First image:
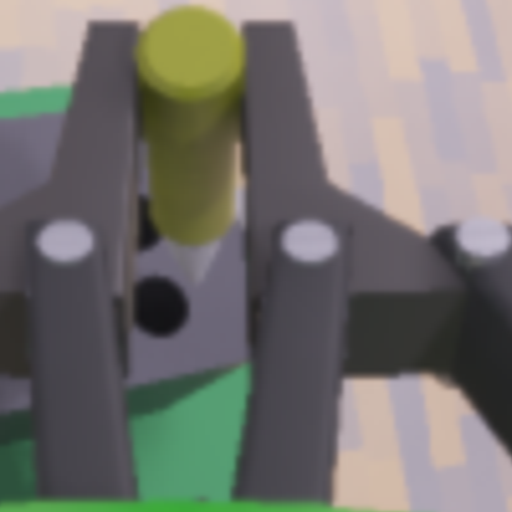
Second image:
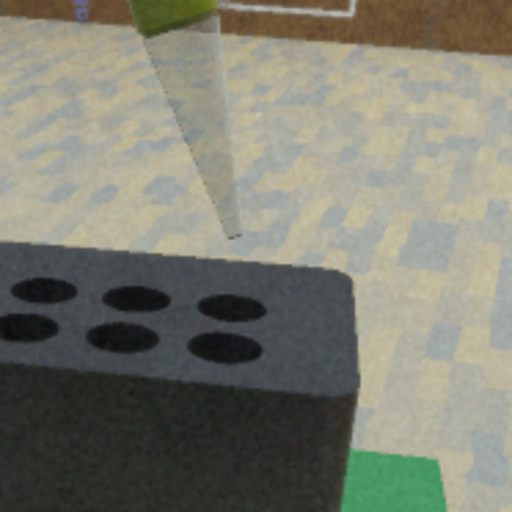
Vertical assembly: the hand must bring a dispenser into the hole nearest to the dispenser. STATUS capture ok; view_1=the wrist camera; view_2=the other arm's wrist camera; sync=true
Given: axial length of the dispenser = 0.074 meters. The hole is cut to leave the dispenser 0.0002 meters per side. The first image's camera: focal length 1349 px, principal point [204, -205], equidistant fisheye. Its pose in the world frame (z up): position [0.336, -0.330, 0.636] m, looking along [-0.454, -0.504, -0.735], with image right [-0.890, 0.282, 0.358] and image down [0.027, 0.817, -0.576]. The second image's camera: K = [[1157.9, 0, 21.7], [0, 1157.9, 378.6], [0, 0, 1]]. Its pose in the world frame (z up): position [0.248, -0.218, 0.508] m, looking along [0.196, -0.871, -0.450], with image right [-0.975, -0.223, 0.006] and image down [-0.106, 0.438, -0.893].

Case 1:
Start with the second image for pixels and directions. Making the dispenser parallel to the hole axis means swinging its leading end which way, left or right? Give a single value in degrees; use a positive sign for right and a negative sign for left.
-20
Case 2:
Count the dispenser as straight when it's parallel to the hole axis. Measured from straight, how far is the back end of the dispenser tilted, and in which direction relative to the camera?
8°, away from the camera
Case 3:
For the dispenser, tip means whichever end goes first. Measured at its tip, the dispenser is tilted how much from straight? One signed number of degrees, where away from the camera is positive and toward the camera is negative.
-8°
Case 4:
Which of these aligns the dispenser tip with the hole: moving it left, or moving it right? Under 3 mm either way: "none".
none
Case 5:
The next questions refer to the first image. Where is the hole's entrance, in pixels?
[158, 306]
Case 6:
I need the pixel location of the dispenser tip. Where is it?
[194, 277]
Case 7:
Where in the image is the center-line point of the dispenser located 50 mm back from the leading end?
[192, 142]
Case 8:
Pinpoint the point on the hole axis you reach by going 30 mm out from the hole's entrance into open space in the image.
[229, 250]
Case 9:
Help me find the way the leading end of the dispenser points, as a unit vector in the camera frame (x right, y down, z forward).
[0.00, 0.62, 0.78]
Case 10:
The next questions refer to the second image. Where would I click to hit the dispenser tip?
[235, 236]
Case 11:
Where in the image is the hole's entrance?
[224, 347]
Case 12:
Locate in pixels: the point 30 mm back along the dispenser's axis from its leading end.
[176, 13]
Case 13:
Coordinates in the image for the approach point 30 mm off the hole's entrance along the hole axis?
[244, 137]
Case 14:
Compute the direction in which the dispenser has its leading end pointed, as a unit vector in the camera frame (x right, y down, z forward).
[0.30, 0.92, 0.25]
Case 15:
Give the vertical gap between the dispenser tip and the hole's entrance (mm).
16.4 mm
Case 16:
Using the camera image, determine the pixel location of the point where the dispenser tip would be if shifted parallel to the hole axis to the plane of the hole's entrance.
[224, 347]
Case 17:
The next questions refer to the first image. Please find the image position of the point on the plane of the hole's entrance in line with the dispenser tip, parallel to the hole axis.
[158, 306]
